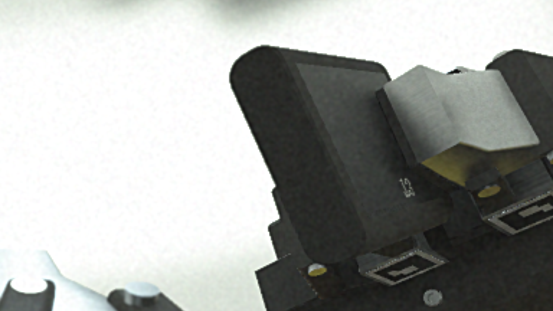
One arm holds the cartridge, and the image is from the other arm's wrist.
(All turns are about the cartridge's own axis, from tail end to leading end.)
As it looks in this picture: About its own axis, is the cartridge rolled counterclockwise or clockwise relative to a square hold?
clockwise
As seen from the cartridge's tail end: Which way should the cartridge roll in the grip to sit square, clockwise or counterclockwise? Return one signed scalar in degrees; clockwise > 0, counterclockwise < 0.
5
